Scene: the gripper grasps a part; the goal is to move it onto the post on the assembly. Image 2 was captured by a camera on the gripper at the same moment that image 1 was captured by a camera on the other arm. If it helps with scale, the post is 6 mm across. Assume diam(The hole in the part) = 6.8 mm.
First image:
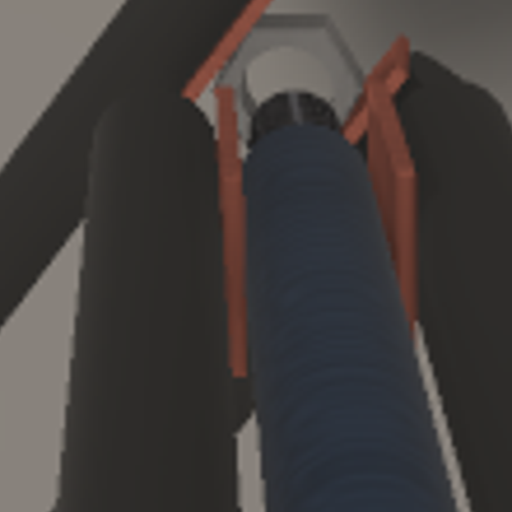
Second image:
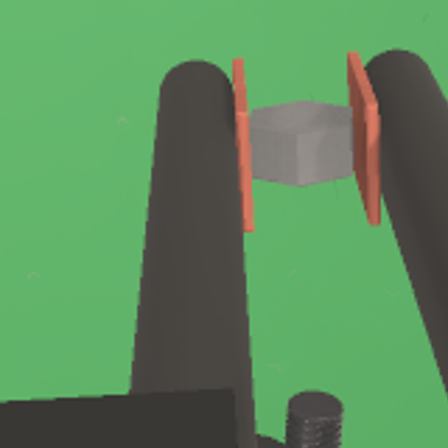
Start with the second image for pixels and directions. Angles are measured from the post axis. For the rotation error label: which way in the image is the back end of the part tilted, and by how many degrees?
Left, 6°
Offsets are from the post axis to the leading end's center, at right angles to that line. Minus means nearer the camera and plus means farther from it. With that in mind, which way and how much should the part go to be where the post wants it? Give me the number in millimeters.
+3.5 mm
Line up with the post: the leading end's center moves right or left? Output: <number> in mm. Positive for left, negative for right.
-3.0
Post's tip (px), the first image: (293, 133)
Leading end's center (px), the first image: (286, 92)
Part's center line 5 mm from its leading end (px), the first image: (291, 76)
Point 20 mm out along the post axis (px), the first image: (280, 56)
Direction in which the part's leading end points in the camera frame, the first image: [-0.12, 0.28, -0.95]
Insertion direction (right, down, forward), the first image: [0.00, 0.29, -0.96]
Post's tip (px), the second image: (315, 404)
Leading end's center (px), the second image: (302, 168)
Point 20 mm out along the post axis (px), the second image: (329, 226)
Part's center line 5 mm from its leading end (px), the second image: (300, 117)
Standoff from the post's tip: 27.3 mm
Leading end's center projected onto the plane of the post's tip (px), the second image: (285, 419)
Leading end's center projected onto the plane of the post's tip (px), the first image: (306, 202)
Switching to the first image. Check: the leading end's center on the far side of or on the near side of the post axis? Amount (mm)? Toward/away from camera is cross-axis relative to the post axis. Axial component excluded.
4.6 mm to the far side
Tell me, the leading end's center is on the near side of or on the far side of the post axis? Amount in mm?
4.6 mm to the far side
